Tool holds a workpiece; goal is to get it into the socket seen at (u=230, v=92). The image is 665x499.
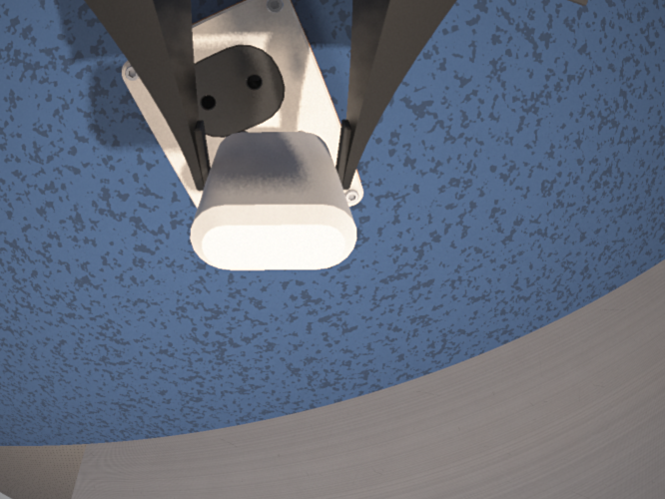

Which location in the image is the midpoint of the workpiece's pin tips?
[272, 135]

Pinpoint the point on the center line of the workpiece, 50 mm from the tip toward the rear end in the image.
[273, 211]

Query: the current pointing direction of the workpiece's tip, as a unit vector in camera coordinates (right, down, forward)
[0.00, -0.55, 0.84]

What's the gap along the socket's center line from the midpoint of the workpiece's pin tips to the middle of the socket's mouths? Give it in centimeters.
Hard to tell when looking along the axis: about 1.1 to 2.7 cm. A look from the side would help.

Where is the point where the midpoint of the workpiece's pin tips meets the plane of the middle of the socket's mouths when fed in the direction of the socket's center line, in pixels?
[272, 120]

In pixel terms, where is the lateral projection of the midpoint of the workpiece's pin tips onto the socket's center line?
[225, 104]

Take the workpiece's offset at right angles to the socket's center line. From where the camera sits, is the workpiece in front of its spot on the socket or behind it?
behind

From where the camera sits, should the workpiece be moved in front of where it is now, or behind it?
in front

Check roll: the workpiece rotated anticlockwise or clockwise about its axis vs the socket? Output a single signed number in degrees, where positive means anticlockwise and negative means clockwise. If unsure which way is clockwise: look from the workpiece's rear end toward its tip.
-23

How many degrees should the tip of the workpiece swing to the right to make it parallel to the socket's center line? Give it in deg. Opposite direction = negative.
0

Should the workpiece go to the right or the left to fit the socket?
It should go to the left.

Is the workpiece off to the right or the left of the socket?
It's off to the right.

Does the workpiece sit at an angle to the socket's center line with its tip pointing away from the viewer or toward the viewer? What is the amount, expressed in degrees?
0 degrees
